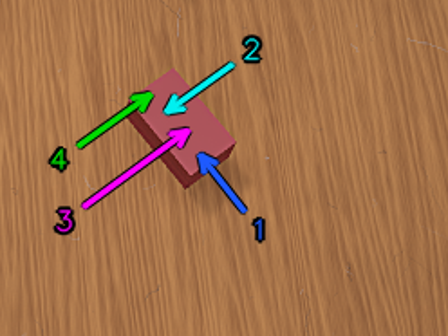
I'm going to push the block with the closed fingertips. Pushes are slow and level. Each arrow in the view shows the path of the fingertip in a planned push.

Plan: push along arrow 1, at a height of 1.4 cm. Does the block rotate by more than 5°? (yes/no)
no
